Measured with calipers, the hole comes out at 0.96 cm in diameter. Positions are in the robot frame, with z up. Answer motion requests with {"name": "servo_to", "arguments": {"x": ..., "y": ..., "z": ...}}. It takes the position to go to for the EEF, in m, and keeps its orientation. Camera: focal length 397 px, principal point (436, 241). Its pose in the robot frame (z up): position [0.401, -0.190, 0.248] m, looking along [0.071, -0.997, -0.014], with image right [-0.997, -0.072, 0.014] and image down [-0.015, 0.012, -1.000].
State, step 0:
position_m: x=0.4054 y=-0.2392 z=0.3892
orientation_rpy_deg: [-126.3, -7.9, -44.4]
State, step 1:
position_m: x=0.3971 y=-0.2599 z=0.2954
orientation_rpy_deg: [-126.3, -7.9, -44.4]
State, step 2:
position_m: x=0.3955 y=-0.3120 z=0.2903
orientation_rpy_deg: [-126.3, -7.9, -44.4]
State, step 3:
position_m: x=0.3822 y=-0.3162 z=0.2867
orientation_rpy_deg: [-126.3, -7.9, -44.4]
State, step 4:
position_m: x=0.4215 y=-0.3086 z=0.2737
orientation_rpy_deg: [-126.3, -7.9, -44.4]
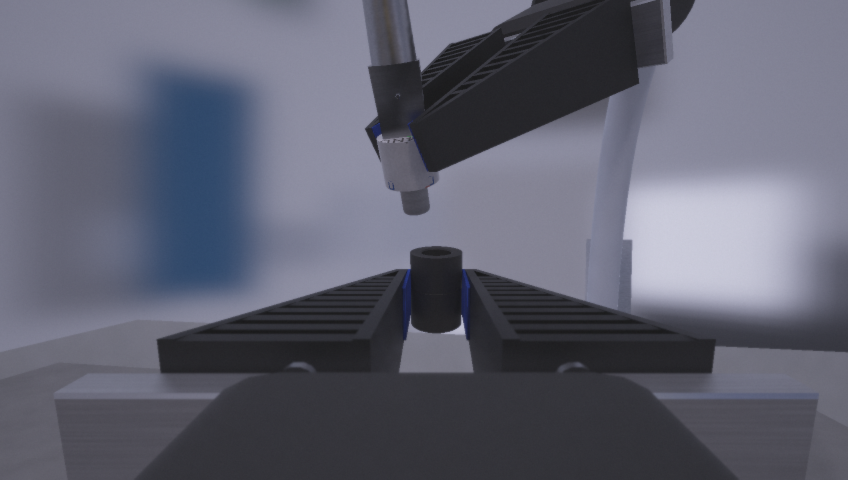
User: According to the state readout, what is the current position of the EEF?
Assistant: x=0.4215 y=-0.3086 z=0.2737
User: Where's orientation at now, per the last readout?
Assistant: [-126.3, -7.9, -44.4]
